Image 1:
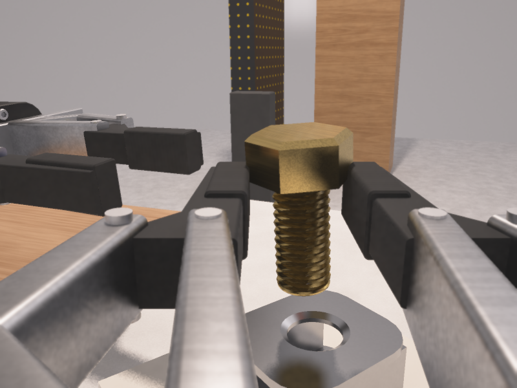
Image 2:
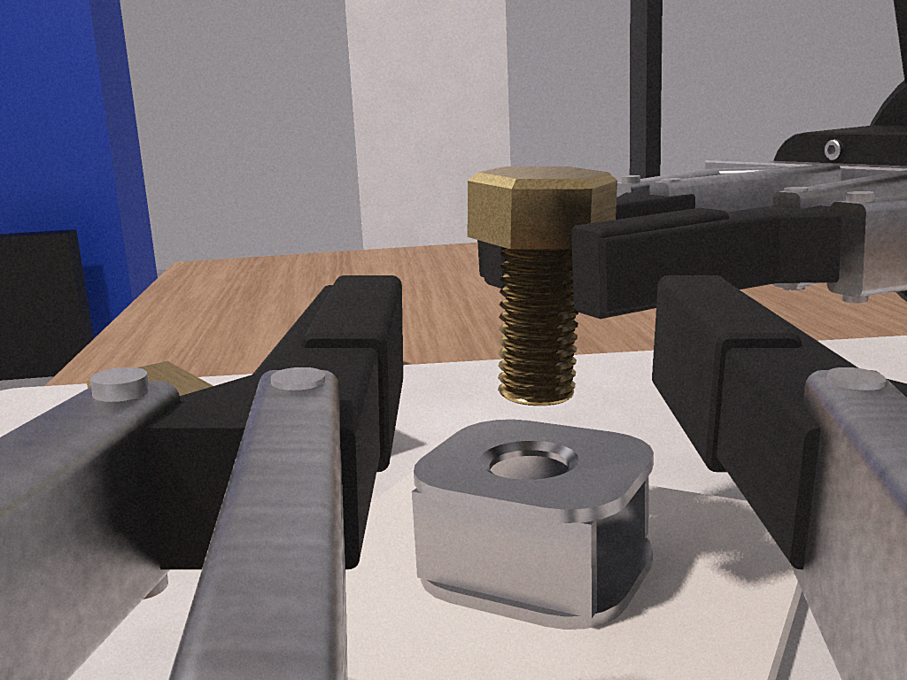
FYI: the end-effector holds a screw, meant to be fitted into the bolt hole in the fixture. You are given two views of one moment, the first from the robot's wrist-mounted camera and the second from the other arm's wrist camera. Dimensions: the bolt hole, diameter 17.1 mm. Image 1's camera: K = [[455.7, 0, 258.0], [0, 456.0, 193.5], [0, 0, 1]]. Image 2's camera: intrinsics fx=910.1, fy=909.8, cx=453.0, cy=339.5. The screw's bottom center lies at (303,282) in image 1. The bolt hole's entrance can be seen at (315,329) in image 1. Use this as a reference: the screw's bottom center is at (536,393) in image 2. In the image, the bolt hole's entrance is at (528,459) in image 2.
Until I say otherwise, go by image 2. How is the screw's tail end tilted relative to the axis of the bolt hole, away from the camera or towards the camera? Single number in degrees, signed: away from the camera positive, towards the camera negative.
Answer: -1
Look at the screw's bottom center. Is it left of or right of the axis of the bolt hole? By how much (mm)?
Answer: right, 1.9 mm
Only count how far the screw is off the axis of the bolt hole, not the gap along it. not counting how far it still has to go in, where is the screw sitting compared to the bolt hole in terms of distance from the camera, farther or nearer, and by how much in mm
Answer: nearer, 3.2 mm
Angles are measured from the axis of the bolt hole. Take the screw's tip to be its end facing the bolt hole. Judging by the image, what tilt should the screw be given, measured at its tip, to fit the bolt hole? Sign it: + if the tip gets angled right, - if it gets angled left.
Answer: 3°
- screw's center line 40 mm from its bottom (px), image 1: (299,149)
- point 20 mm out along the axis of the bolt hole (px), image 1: (316,269)
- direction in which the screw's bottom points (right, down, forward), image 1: [0.06, 0.94, 0.33]
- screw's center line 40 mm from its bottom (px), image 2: (542,197)
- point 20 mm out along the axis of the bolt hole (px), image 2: (526,369)
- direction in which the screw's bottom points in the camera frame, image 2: [0.00, 0.96, 0.29]
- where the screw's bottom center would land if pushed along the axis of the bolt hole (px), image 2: (538,464)
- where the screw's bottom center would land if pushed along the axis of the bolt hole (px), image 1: (302,329)
